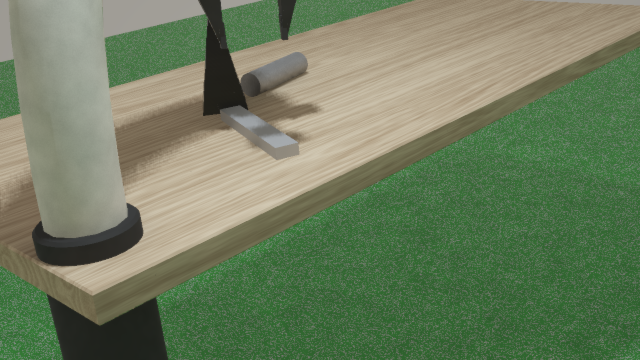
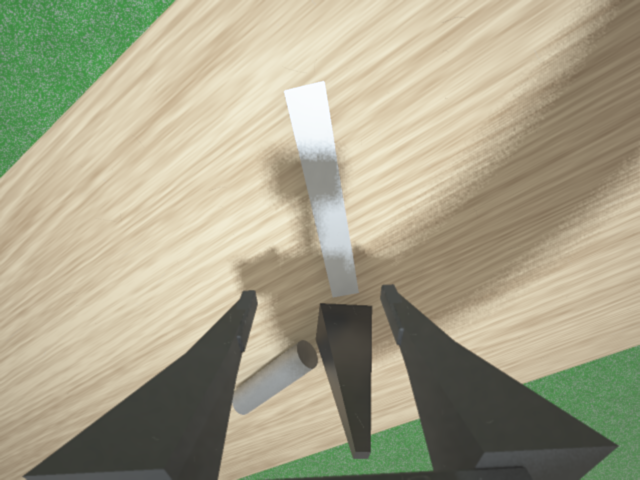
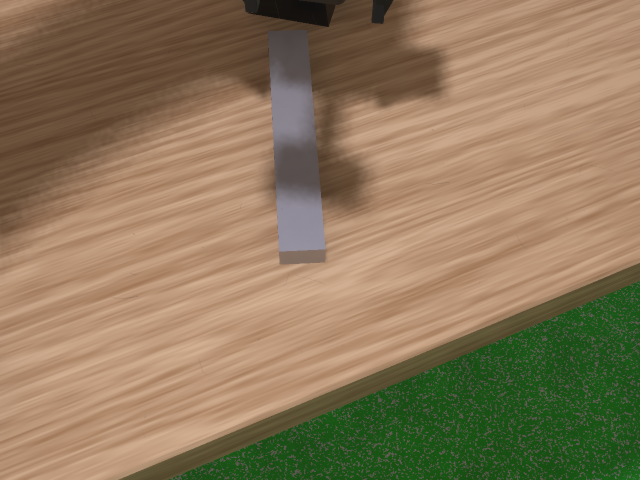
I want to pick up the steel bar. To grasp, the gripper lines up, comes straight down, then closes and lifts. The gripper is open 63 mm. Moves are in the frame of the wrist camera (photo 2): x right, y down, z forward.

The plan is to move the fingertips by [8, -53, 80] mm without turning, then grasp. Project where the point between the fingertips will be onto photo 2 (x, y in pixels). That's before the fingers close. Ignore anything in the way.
[329, 210]

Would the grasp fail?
No

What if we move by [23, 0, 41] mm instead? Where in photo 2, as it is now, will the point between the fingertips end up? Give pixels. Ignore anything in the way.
[353, 280]
